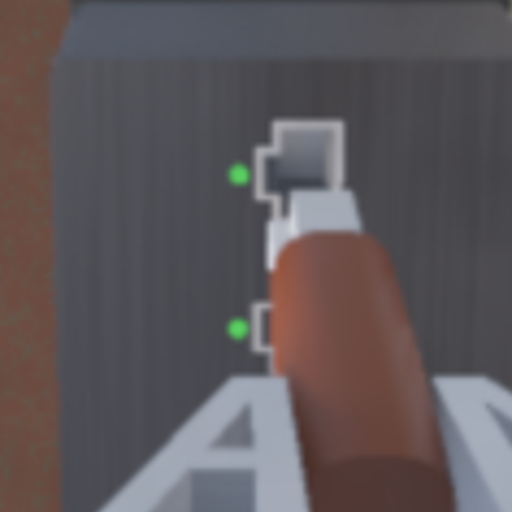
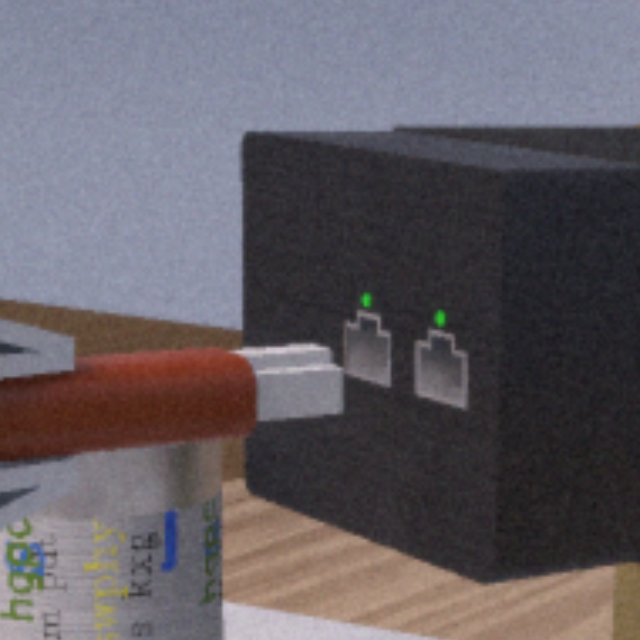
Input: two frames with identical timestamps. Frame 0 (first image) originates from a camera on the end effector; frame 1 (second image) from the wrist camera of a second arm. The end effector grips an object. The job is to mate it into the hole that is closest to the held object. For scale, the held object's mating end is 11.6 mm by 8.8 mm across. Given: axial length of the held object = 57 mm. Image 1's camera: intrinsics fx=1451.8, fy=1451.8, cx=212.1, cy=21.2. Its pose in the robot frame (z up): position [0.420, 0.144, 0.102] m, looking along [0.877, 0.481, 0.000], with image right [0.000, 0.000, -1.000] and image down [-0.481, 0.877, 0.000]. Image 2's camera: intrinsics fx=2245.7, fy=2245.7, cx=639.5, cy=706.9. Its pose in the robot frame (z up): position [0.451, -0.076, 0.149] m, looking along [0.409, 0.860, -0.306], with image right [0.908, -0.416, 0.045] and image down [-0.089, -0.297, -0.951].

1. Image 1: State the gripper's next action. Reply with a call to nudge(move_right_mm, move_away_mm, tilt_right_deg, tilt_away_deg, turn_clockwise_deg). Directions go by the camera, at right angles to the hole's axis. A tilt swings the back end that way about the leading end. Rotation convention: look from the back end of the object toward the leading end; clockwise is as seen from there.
nudge(0.0, 0.0, 0, 0, 0)
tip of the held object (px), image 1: (319, 240)
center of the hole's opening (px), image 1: (307, 174)
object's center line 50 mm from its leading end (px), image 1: (367, 496)
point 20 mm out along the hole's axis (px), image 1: (318, 237)
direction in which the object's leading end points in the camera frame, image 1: [0.00, -0.24, 0.97]
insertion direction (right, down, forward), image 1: [0.00, -0.25, 0.97]
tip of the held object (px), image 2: (322, 384)
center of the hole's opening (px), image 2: (441, 374)
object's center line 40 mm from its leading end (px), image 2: (70, 405)
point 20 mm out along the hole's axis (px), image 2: (328, 383)
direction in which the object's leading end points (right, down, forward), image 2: [0.77, -0.16, 0.61]
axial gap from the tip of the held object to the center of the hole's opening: 2.10 cm
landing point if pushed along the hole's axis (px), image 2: (441, 374)
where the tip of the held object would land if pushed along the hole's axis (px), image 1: (307, 174)
